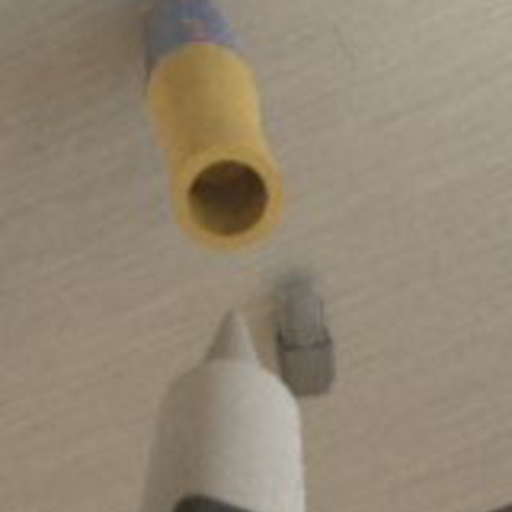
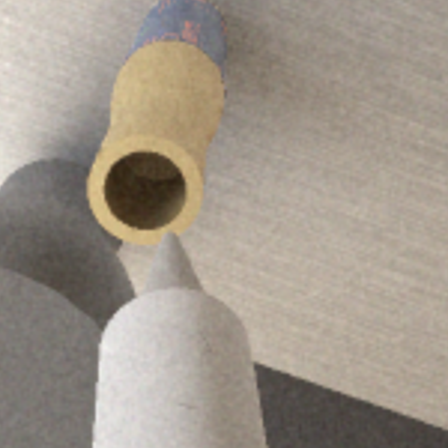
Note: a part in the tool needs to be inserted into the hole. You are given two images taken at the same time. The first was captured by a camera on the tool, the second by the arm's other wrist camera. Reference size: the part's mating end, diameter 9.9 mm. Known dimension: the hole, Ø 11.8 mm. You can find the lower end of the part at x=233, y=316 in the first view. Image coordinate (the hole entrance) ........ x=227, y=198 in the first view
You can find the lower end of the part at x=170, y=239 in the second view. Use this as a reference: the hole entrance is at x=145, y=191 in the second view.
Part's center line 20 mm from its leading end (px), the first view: x=228, y=400
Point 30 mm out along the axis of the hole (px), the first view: x=251, y=288
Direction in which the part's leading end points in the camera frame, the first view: [0.10, -0.37, 0.92]
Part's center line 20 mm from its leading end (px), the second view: x=174, y=330
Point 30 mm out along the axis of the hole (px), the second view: x=124, y=274
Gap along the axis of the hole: 26.2 mm
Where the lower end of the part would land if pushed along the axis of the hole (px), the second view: x=181, y=172
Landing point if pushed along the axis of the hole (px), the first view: x=216, y=234

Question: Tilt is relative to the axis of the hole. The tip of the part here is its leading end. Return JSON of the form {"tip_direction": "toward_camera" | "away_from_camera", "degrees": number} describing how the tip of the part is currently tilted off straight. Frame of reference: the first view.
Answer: {"tip_direction": "away_from_camera", "degrees": 3}

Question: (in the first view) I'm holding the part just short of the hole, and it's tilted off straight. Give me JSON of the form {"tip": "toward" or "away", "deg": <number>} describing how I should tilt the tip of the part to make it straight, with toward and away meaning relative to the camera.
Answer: {"tip": "toward", "deg": 3}

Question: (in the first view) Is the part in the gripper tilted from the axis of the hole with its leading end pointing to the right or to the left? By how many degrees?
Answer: 7 degrees right

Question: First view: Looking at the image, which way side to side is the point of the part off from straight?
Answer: Right

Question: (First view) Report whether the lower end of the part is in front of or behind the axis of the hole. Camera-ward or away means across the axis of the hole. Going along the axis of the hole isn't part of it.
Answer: Behind

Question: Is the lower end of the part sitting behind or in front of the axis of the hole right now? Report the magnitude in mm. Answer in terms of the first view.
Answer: 5.1 mm behind

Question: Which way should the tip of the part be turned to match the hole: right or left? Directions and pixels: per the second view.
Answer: Right

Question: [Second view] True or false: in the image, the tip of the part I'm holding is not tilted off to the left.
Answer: False
